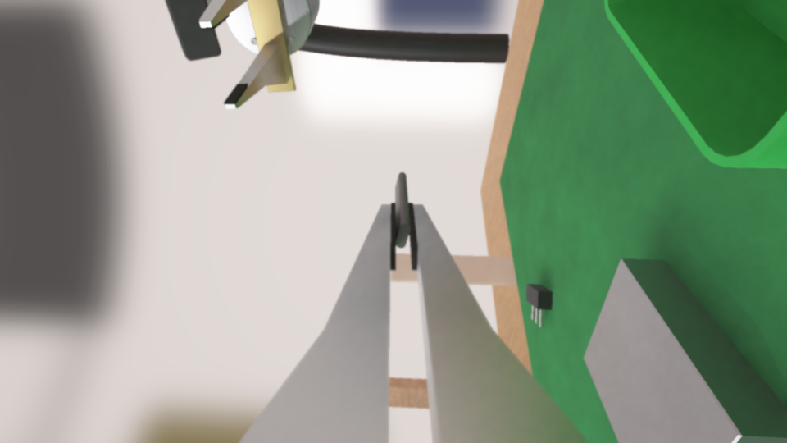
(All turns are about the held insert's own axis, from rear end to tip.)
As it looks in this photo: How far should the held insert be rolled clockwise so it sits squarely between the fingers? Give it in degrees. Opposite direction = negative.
-13

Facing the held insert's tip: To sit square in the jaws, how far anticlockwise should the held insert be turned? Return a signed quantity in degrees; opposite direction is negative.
-13

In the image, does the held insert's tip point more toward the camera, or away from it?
Away
